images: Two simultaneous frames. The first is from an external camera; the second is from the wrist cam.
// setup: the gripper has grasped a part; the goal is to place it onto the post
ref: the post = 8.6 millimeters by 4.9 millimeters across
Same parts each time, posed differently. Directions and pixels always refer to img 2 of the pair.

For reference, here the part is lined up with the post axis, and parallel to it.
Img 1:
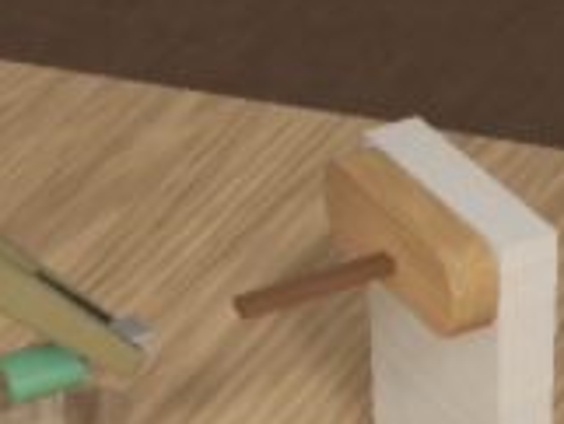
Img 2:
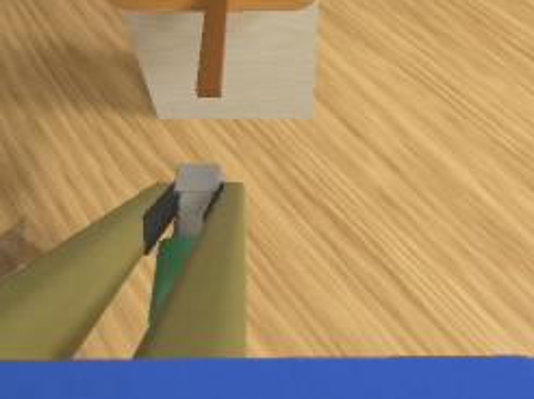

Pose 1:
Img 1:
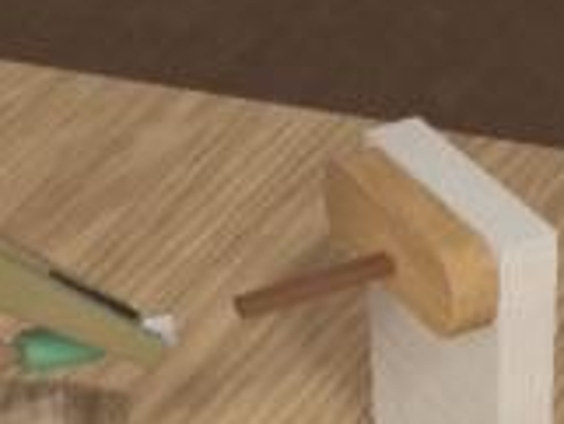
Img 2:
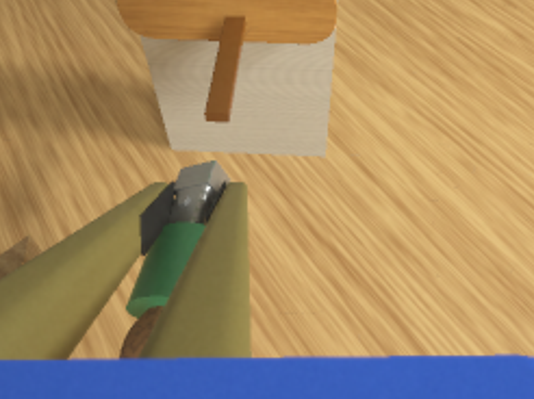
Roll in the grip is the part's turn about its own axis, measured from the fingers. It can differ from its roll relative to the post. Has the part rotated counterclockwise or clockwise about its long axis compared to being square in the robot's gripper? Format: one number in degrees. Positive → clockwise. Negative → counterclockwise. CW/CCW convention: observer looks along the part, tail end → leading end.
-25.4
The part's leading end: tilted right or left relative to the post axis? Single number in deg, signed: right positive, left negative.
5.9
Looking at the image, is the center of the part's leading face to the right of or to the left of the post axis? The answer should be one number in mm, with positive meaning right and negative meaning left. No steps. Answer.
-0.1
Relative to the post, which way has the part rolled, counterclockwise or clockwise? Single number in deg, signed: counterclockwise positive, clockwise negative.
26.2
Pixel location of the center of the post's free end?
(217, 117)

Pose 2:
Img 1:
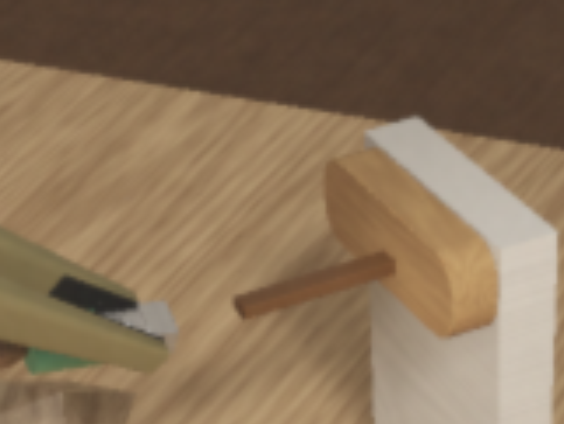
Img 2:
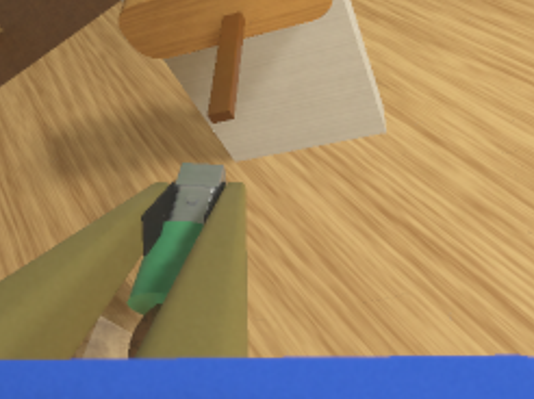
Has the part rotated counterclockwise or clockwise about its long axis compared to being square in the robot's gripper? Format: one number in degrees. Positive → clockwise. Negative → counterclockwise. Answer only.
0.6
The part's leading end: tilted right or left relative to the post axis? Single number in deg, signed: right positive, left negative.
5.5
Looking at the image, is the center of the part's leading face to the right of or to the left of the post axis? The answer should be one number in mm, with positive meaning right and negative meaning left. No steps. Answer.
-2.6
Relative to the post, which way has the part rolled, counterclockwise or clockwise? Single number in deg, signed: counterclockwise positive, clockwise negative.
-18.8
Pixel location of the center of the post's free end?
(220, 117)

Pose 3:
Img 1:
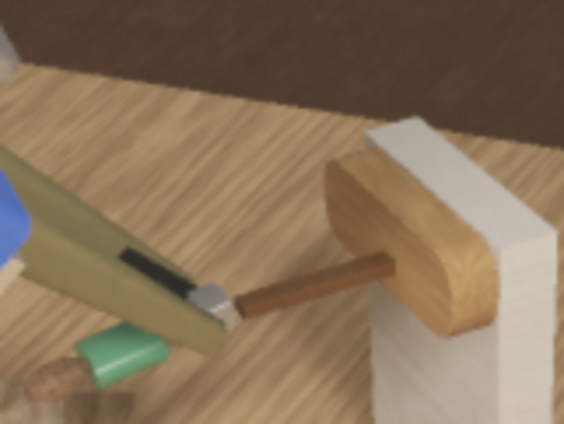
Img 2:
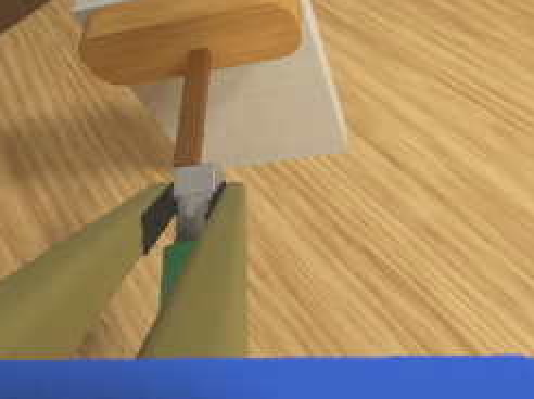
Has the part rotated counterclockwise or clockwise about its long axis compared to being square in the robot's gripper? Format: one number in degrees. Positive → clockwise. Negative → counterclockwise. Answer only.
-11.8
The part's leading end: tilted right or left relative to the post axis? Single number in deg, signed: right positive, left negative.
-3.5
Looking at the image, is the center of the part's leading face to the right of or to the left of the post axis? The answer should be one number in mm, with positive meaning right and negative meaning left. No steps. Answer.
4.6
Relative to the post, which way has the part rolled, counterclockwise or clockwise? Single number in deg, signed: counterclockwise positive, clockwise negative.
-2.2
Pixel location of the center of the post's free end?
(186, 167)

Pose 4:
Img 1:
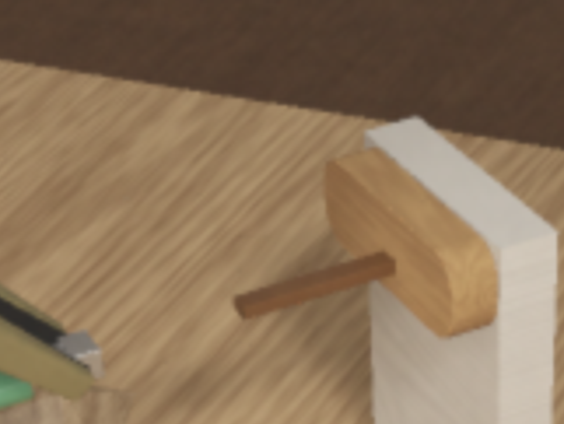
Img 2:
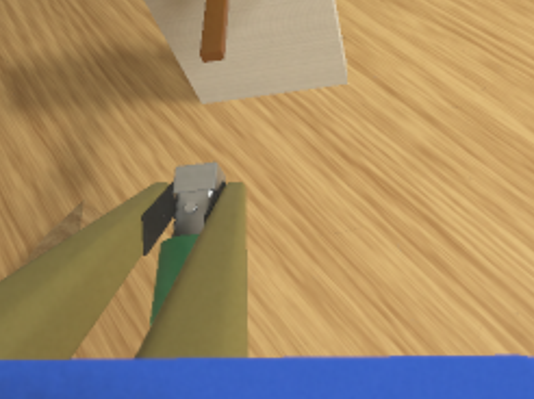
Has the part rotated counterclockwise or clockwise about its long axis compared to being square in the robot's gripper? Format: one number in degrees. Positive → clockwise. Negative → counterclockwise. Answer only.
-11.5
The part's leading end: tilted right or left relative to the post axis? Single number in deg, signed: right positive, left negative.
-0.1
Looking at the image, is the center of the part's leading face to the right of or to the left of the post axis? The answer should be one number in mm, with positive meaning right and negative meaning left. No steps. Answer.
0.1
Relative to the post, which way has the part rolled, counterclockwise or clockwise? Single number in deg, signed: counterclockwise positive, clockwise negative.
0.0
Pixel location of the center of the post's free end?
(212, 56)
